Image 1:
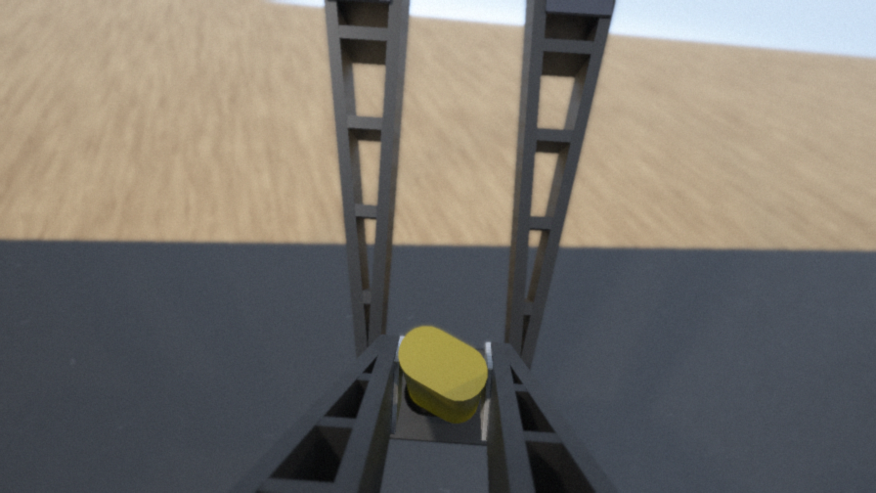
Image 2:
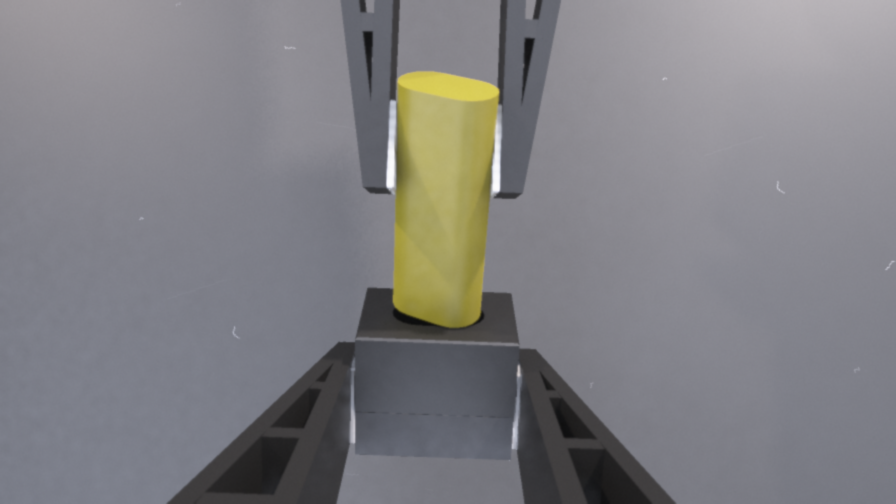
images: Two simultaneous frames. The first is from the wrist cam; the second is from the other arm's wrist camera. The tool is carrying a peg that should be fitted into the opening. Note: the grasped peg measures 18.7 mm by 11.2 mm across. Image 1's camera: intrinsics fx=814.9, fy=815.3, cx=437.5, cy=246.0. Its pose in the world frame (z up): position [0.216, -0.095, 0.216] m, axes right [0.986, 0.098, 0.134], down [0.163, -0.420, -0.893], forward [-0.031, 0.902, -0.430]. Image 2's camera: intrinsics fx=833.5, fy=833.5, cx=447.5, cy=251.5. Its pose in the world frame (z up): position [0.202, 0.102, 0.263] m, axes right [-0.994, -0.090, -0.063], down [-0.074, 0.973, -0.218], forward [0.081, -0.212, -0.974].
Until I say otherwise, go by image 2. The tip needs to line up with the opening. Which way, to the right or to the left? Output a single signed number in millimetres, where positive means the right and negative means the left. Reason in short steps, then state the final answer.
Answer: Tip at x=436, y=306, opening at x=438, y=313
Gap along the axis ≈ 1.8 mm
Pushed straight in, it lands at x=436, y=313
Its miss has a component of 2.5 px to the left
Scale that way ≈ 4.85 px/mm
Offset = 2.5 / 4.85 = 0.5 mm
So: 0.5

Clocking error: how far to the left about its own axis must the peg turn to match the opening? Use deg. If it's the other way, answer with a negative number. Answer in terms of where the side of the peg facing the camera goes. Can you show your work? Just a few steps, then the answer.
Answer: Across its tip, its midline runs from x=397, y=293 to x=477, y=319
Matched to the opening, that would run from x=391, y=303 to x=481, y=308
So it's rolled about 26° to the left
So: -26

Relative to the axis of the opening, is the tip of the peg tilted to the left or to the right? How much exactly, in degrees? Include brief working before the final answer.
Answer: Tip at x=436, y=306
30 mm back along its center line: x=443, y=173
If it were straight, that would be at x=441, y=164
The difference has a component of 2.0 px to the right
At about 5.27 px/mm, that's 2.0 / 5.27 = 0.4 mm
Its tail end leans asin(0.4 / 30) = 1° that way, so its tip points to the left
So: Left, 1 deg

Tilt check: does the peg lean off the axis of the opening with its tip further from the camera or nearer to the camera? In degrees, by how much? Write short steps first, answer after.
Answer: Tip at x=436, y=306
30 mm back along its center line: x=443, y=173
If it were straight, that would be at x=441, y=164
The difference has a component of 6.7 px nearer to the camera
At about 1.46 px/mm, that's 6.7 / 1.46 = 4.6 mm
Its tail end leans asin(4.6 / 30) = 9° that way, so its tip points further from the camera
So: Further, 9 deg

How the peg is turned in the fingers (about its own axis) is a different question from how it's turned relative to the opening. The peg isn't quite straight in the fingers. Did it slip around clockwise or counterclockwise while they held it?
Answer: It slipped around clockwise, 26 degrees.

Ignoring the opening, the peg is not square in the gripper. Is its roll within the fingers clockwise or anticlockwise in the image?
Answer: Clockwise
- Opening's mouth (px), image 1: x=441, y=394
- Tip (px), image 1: x=443, y=393
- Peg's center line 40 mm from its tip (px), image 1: x=442, y=368
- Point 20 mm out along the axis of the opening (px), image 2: x=442, y=222
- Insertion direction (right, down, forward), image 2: [-0.04, 0.93, 0.37]
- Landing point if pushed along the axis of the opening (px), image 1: x=443, y=393
